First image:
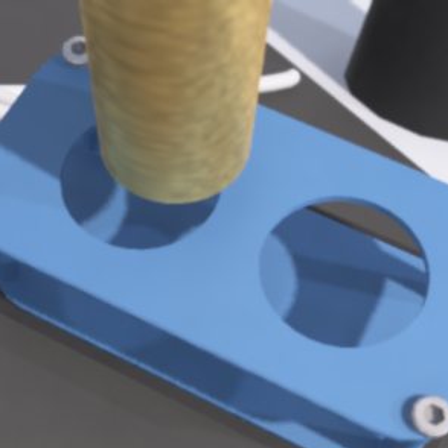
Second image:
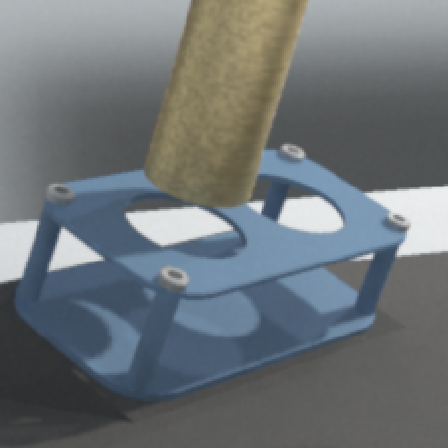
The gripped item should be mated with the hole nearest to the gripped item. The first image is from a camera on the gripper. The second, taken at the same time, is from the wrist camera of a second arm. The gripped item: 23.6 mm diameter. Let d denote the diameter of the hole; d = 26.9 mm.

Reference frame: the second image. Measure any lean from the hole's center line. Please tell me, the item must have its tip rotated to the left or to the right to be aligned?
To the left.

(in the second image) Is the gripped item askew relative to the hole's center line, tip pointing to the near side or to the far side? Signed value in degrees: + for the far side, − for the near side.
-1

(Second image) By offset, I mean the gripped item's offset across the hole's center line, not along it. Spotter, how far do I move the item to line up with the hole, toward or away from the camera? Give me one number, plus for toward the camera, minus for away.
+5.8 mm

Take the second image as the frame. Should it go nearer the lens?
Yes

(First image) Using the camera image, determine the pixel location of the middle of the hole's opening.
x=141, y=178

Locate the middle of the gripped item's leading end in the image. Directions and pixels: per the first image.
x=175, y=140

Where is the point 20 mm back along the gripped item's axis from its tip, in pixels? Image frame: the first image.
x=175, y=36

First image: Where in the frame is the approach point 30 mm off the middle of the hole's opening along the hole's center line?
x=129, y=36

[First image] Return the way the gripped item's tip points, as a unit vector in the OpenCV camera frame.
[0.00, 0.37, 0.93]

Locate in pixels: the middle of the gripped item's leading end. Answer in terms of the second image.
x=197, y=182

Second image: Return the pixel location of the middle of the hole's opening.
x=186, y=224

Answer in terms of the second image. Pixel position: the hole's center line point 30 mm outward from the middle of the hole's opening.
x=229, y=99

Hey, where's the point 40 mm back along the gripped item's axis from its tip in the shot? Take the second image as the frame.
x=247, y=10

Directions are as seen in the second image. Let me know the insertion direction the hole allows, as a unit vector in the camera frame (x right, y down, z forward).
[-0.32, 0.91, 0.26]

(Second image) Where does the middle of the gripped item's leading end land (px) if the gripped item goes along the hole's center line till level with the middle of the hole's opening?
x=186, y=212

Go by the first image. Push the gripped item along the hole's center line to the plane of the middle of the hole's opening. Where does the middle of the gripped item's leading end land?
x=175, y=170
